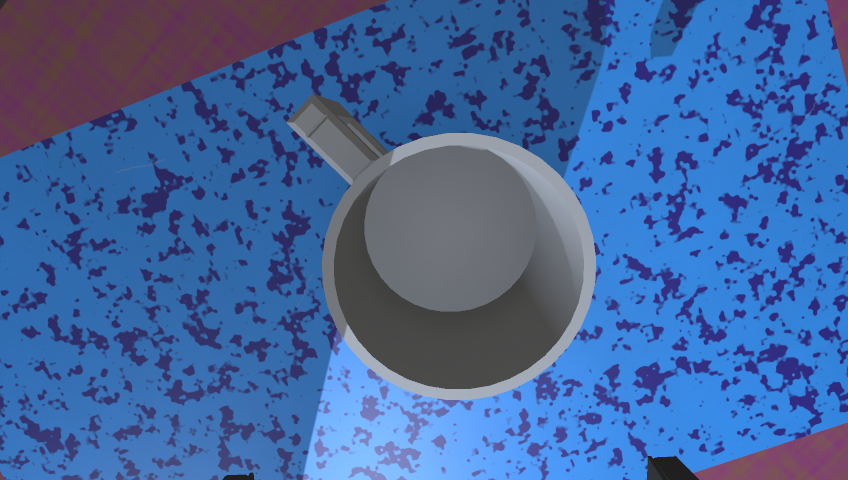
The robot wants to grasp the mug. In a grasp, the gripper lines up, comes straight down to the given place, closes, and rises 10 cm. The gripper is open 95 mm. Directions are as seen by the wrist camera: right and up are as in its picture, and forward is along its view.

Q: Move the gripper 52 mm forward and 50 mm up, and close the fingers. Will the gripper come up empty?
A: No
